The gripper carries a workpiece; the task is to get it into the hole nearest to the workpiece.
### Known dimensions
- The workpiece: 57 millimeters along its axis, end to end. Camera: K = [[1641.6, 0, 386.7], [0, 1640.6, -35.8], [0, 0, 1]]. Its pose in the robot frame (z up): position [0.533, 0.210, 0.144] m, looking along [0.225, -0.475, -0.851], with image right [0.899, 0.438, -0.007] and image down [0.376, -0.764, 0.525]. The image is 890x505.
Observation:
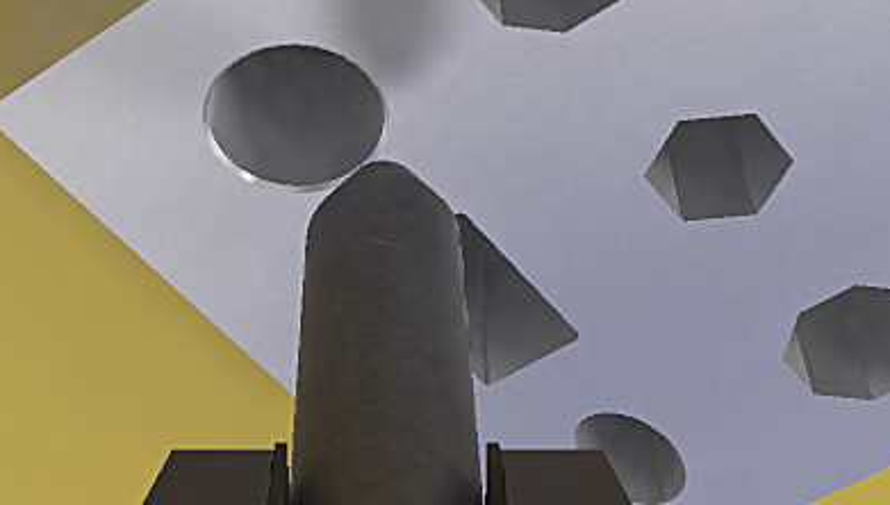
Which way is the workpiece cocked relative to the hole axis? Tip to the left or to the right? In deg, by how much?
Left, 0.4°

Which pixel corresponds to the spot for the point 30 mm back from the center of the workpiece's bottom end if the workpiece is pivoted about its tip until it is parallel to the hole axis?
(379, 472)

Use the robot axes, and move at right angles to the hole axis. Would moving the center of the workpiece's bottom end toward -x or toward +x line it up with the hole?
-x

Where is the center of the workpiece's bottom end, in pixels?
(382, 192)

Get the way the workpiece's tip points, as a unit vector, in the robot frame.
[0.04, -0.12, -0.99]

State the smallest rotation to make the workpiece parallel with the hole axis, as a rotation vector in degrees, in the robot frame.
[7, 3, 0]

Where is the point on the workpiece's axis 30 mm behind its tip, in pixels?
(385, 429)

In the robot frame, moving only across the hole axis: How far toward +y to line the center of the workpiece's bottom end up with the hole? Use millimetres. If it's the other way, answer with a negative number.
-3.3

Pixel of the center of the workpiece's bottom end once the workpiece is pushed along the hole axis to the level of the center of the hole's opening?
(383, 122)

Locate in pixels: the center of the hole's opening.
(296, 120)

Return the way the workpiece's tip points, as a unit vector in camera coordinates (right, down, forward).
[-0.01, -0.41, 0.91]

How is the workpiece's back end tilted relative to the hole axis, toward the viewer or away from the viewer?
Toward

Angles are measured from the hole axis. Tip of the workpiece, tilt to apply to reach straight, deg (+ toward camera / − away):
7.5°

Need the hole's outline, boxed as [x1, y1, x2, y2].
[207, 47, 384, 189]

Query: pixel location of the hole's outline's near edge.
(298, 48)

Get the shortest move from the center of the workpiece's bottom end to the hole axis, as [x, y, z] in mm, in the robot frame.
[-7.1, -3.3, 0.0]

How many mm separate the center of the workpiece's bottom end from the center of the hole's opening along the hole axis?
9.7 mm

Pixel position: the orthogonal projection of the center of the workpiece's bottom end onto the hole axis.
(289, 190)

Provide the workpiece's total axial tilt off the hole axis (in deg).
7.6°
